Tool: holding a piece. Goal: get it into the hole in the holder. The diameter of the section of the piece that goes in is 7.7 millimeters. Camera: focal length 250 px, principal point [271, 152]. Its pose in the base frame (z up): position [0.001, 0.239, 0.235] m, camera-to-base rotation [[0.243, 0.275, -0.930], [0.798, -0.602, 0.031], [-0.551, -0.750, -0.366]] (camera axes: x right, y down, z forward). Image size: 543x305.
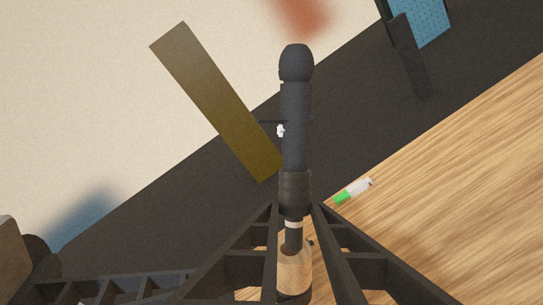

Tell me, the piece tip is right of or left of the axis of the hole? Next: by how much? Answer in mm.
2 mm right

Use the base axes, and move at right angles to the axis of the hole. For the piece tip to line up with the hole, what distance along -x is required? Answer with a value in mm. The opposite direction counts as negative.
2

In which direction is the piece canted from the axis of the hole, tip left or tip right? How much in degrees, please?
4° left

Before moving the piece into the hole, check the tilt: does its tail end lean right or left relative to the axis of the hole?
Right

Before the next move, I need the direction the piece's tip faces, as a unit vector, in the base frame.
[0.16, -0.60, -0.79]

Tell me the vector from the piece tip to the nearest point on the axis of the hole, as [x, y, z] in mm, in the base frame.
[-1.5, -1.0, 0.7]

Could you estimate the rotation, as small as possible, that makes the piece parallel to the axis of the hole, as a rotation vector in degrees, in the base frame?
[8, 11, -7]

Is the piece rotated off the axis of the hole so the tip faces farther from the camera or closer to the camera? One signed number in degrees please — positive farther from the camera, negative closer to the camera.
-14
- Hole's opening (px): [290, 248]
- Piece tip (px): [293, 247]
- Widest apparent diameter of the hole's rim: 20 px
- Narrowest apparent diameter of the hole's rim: 14 px
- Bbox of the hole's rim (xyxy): [280, 241, 300, 255]
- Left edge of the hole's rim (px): [280, 248]
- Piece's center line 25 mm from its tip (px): [294, 190]
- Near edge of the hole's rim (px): [290, 255]
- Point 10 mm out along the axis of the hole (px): [289, 229]
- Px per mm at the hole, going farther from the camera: 1.6
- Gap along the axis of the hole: 2 mm
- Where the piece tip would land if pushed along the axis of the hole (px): [293, 250]
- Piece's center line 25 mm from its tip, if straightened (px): [291, 196]
